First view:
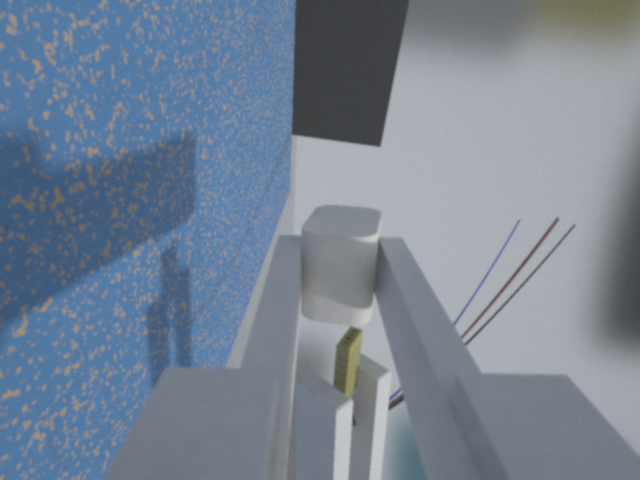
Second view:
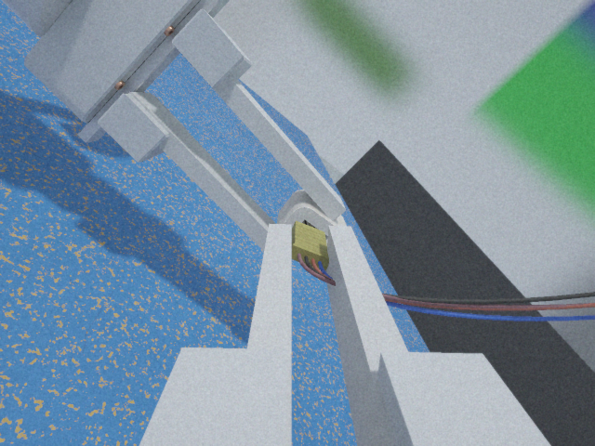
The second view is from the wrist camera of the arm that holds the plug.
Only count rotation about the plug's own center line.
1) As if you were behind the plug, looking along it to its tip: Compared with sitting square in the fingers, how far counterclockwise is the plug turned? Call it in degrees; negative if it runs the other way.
-21
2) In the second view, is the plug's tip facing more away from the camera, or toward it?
Away
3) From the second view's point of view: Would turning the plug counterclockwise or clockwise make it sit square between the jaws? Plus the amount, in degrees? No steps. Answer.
21° counterclockwise
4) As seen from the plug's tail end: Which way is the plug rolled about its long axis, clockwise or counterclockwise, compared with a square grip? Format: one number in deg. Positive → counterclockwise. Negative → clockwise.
-21
